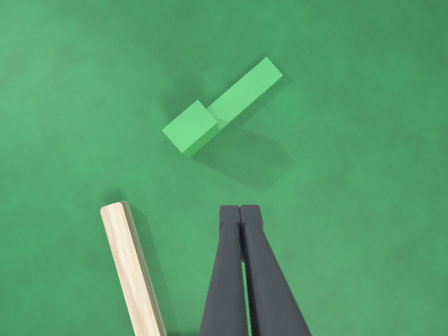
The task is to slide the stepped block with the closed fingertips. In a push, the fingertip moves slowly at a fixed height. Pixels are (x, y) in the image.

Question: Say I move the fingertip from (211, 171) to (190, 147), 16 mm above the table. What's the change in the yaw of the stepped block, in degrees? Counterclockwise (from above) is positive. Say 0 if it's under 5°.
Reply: -14
